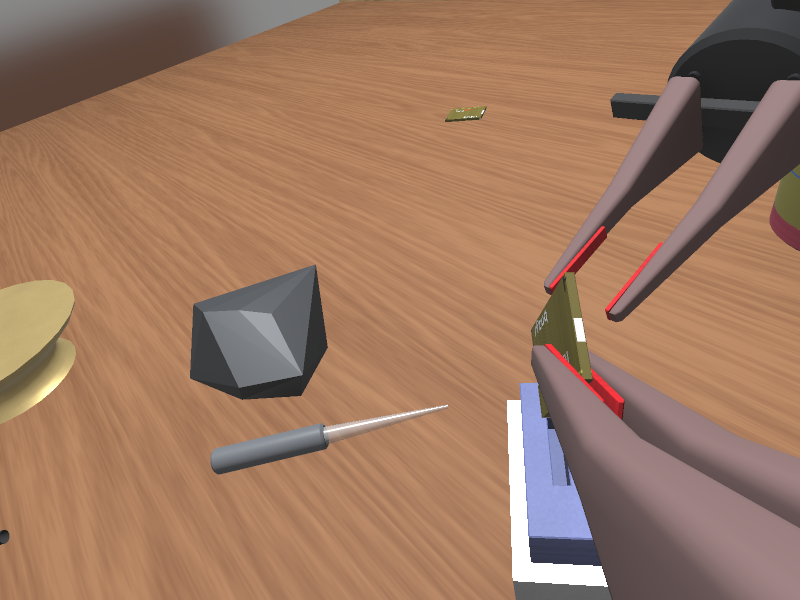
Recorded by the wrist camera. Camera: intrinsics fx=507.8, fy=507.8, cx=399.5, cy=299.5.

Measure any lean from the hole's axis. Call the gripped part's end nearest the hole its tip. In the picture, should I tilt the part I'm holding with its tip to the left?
No

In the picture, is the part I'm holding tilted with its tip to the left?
Yes

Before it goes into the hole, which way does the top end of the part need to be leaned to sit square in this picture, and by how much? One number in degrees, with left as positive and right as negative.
15°

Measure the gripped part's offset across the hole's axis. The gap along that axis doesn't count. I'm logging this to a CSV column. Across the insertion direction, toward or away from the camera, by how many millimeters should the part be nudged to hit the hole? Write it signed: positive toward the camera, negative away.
6

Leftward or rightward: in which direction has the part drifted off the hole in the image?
Leftward

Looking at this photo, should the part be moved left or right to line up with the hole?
It should be moved right.

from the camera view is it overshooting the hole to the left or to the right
to the left

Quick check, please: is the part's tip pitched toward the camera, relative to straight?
No

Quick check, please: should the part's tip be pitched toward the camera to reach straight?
Yes

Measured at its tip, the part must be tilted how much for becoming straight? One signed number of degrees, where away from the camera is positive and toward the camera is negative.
-22°

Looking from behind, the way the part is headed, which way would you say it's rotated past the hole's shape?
Counterclockwise.
